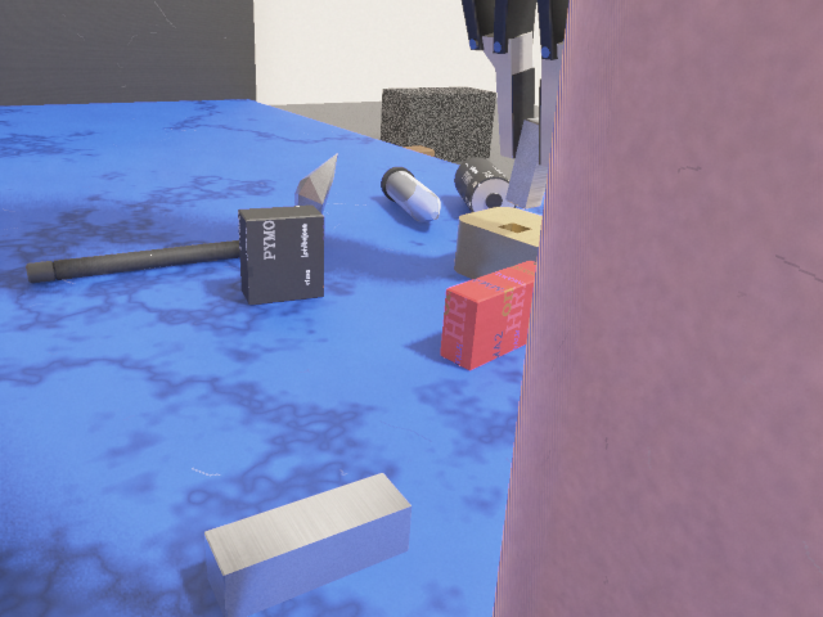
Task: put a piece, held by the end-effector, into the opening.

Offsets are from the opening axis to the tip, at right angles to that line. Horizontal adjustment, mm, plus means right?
-2.4 mm
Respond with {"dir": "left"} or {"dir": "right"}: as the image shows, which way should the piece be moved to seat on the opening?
{"dir": "left"}
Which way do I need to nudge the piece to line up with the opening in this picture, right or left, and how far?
Left, 2.4 mm
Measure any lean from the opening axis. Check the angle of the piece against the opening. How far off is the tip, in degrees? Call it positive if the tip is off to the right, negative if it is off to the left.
-6.1°
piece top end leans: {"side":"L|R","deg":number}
{"side":"R","deg":6.1}
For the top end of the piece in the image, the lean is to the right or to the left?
right
